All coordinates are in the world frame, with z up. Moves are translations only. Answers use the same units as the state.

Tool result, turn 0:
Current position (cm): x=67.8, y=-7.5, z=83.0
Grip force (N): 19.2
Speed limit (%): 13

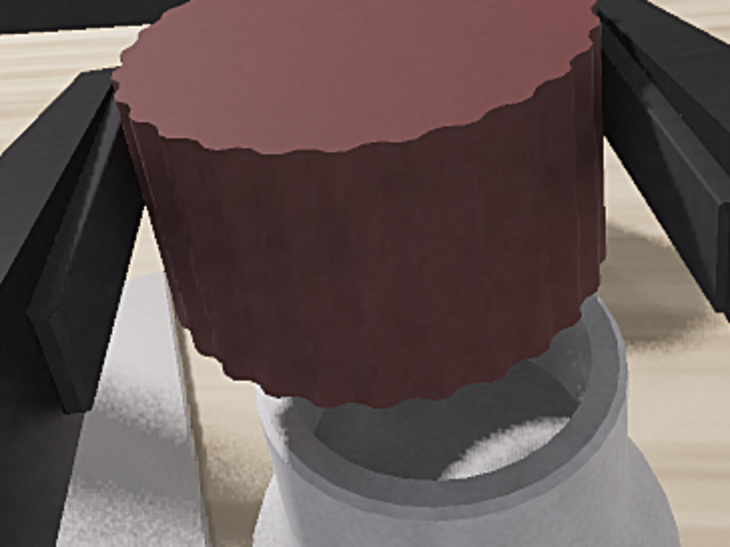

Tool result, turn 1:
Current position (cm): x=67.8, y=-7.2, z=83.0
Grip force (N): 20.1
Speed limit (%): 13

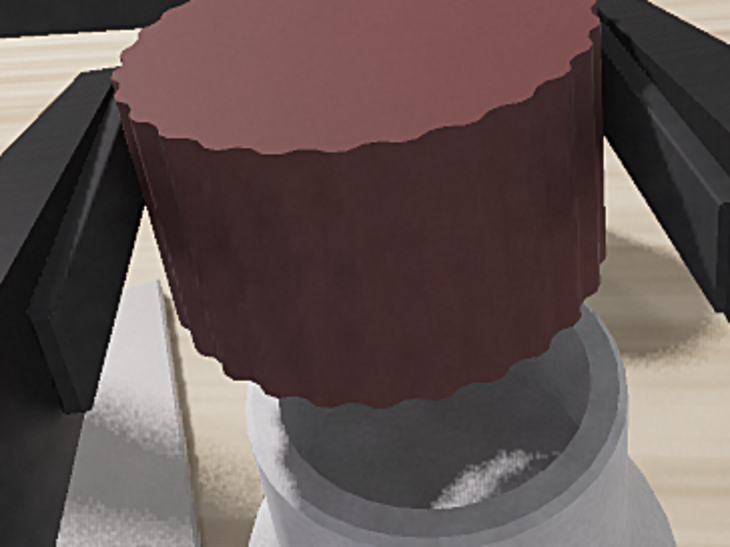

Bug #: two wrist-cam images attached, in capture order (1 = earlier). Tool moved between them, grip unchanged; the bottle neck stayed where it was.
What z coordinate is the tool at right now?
83.0
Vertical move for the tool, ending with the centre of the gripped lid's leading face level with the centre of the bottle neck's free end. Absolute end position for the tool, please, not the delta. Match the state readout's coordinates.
x=67.8, y=-7.2, z=81.8
